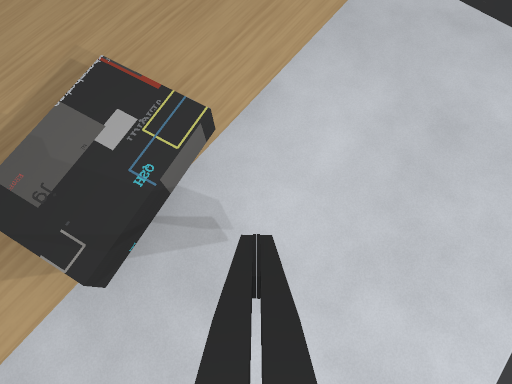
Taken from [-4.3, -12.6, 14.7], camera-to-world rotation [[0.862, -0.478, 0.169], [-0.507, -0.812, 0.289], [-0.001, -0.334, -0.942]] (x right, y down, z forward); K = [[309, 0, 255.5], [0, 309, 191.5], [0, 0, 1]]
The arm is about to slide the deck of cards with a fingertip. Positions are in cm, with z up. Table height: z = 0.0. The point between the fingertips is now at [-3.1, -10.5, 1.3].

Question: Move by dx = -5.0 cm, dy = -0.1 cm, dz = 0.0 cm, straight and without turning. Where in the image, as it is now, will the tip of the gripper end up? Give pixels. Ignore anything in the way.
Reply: [149, 307]

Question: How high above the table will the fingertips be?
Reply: 1.3 cm

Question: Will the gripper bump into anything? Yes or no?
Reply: No

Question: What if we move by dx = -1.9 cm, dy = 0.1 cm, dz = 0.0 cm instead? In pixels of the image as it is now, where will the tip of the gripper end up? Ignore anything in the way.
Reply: [215, 263]

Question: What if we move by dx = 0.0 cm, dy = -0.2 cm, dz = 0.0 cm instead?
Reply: [258, 247]
